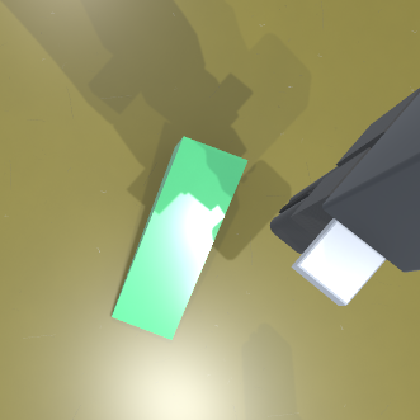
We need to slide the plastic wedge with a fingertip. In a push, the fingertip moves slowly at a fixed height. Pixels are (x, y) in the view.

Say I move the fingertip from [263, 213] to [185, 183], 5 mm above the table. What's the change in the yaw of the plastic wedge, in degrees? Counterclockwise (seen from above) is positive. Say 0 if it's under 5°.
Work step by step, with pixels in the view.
In the view, it goes mostly left.
The center of mass is at [184, 218].
The push's line passes above the center of mass.
Pushing left, above the center of mass, turns it counterclockwise.
Answer: 34
